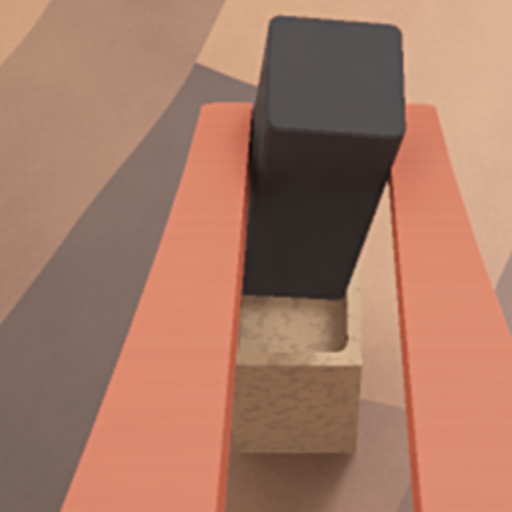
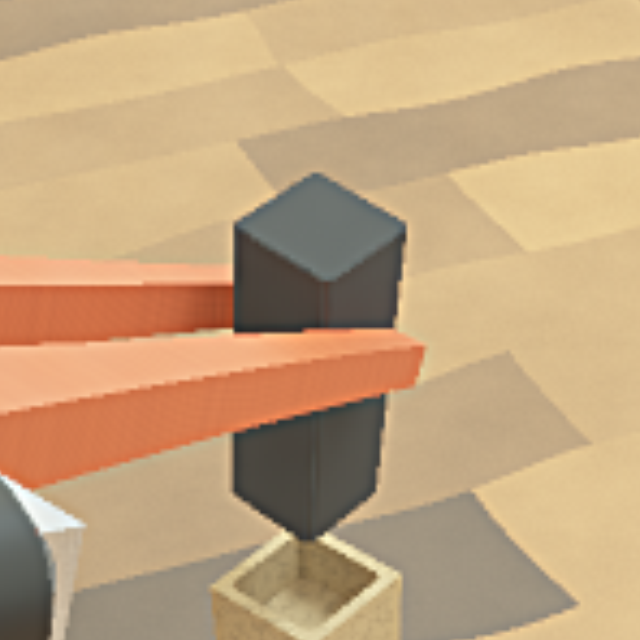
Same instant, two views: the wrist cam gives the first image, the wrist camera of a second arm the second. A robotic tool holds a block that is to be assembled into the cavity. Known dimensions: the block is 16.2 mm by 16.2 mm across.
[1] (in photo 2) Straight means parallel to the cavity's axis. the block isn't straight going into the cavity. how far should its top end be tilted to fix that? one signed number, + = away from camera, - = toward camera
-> +6°
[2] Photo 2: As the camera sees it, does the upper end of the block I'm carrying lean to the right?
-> Yes
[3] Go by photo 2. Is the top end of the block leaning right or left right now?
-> Right
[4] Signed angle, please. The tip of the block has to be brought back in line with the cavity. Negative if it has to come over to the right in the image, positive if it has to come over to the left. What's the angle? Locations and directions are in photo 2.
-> -4°
